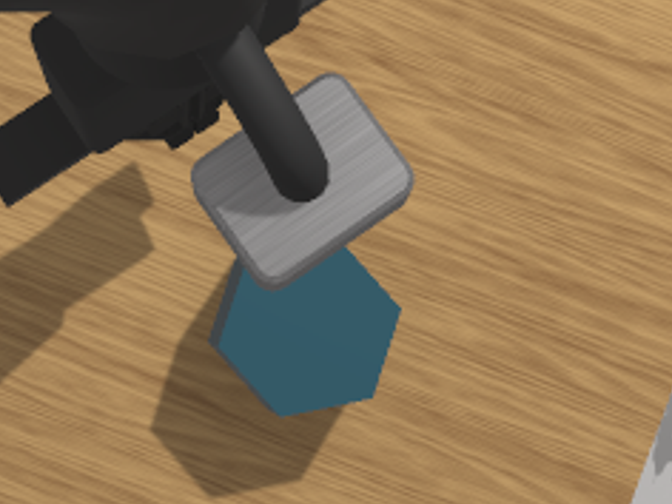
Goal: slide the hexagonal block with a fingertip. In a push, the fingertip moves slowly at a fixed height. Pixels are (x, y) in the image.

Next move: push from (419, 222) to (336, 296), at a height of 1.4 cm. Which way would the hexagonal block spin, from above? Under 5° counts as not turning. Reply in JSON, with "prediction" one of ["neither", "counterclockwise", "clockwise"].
{"prediction": "neither"}
